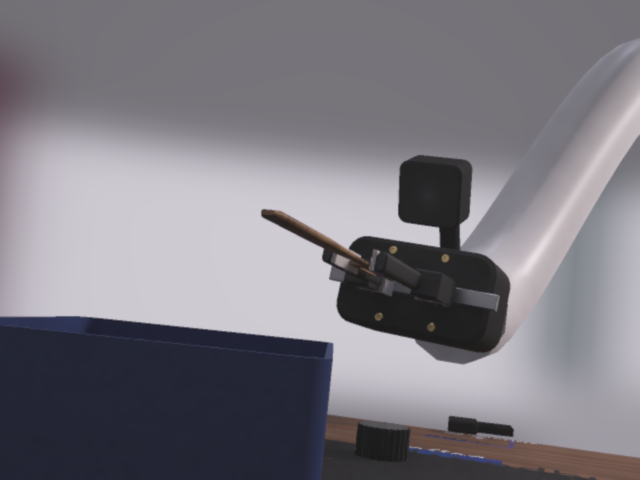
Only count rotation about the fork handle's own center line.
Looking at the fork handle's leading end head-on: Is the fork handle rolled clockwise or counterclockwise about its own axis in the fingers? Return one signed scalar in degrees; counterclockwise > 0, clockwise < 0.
3
